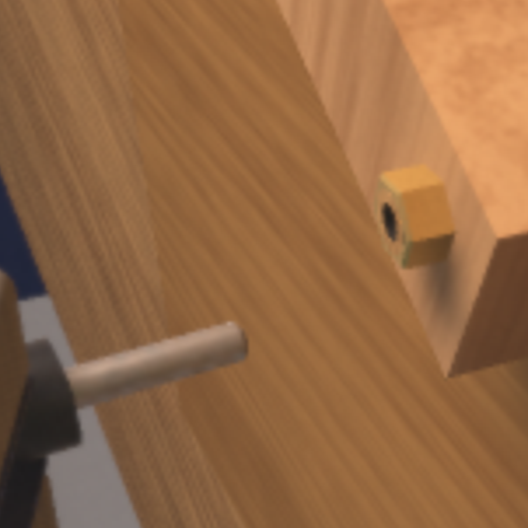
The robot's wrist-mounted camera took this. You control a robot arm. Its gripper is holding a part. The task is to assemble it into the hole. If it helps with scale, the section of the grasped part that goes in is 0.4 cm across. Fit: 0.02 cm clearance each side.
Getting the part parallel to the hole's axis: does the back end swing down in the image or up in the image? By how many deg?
Up, 2°

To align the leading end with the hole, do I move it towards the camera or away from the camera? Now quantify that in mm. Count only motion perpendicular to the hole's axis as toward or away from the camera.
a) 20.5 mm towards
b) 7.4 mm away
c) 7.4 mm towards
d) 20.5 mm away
b

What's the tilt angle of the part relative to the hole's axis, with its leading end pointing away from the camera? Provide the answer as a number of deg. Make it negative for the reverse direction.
3
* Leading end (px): [243, 339]
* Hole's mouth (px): [390, 222]
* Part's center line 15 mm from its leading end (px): [93, 382]
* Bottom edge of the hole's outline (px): [394, 242]
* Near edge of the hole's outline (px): [396, 220]
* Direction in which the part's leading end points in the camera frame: [0.86, -0.31, 0.40]
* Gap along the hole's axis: 20.2 mm
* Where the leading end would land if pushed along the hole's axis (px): [431, 294]
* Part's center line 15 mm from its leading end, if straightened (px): [90, 376]
